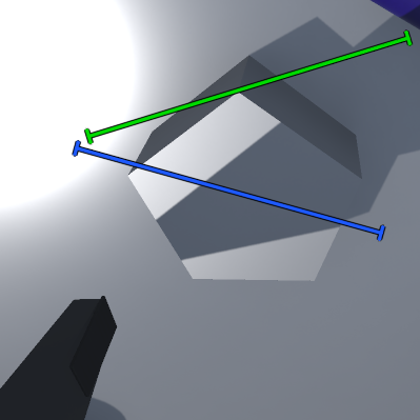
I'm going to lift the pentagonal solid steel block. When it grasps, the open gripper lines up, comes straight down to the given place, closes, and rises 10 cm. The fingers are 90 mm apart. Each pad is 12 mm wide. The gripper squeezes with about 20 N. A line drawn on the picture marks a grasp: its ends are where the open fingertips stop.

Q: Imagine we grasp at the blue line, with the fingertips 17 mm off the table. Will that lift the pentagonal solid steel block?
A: Yes
